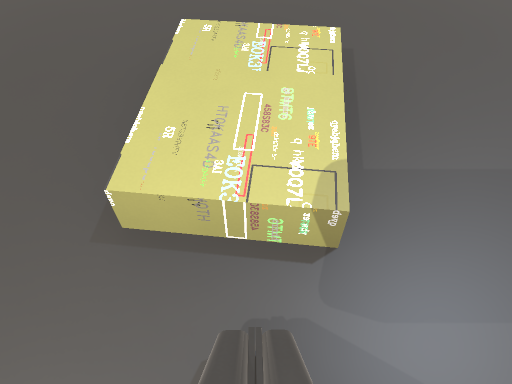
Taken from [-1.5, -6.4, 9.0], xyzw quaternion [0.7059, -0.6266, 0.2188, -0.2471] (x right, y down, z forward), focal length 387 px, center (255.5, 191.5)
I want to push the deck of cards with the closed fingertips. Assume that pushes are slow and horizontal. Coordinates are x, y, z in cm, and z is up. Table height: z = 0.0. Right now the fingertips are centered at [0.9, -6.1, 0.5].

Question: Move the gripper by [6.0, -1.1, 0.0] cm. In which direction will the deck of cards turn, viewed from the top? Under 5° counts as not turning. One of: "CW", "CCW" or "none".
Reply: CCW

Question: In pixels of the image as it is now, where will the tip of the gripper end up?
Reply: [313, 151]
